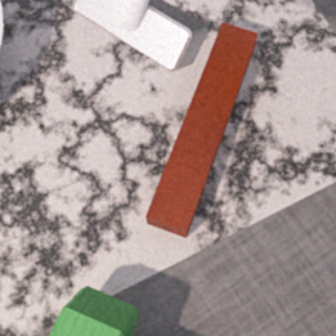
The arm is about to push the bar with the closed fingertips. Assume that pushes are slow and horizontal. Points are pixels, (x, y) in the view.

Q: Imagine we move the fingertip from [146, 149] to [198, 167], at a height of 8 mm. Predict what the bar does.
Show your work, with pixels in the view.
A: In the view, it goes mostly right.
The center of mass is at [205, 123].
The push's line passes below the center of mass.
Pushing right, below the center of mass, turns it counterclockwise.
Answer: It slides, and turns counterclockwise by about 20° (seen from above).
